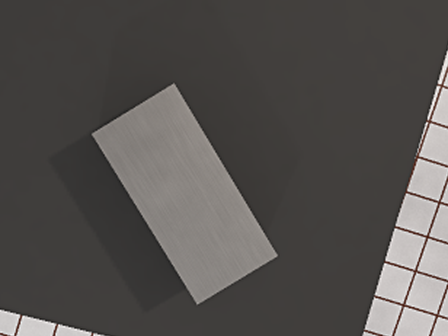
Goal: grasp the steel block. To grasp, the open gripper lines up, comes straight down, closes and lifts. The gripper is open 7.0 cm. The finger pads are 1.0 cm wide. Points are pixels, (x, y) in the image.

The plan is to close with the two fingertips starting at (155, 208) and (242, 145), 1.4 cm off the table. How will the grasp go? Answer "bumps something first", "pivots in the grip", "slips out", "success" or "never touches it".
bumps something first
